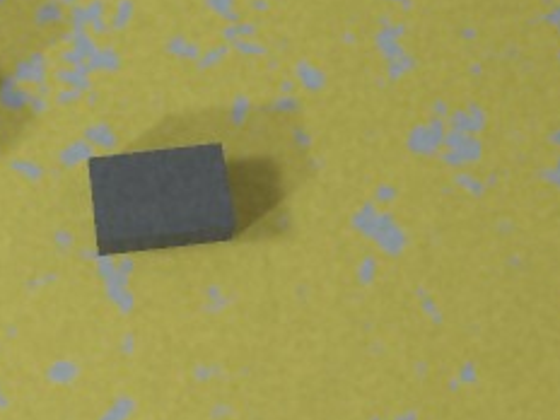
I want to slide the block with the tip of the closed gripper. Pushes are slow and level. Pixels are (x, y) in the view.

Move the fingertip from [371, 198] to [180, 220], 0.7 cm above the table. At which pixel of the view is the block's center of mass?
[159, 199]

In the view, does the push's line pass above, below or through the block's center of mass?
Below it

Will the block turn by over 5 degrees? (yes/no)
yes
